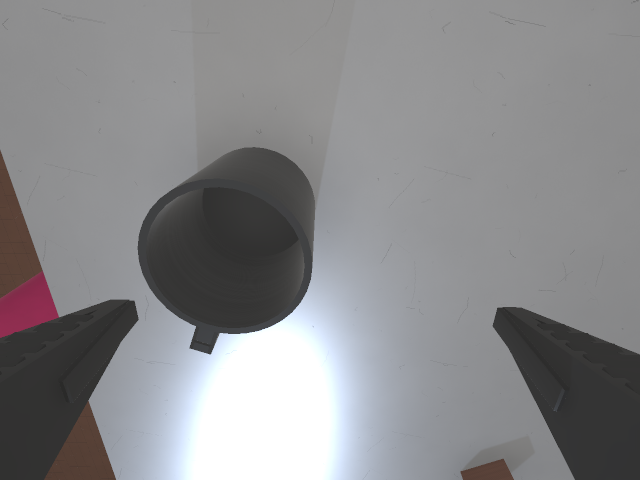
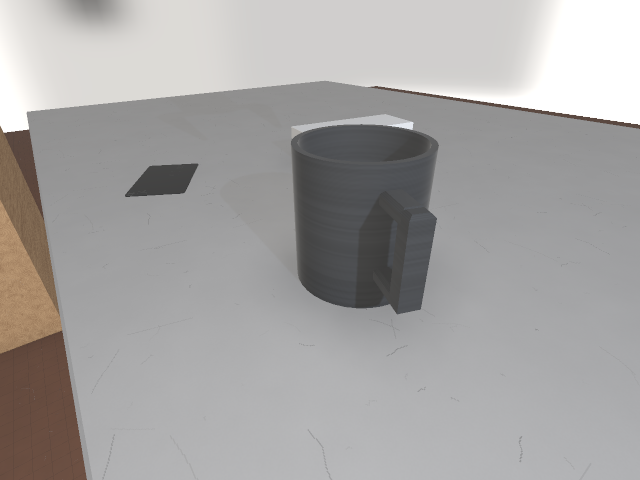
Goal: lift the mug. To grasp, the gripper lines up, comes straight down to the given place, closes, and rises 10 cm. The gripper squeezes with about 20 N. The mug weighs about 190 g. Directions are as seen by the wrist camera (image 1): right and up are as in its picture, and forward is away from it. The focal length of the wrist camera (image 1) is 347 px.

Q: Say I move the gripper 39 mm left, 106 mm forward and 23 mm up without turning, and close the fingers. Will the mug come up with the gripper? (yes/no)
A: yes
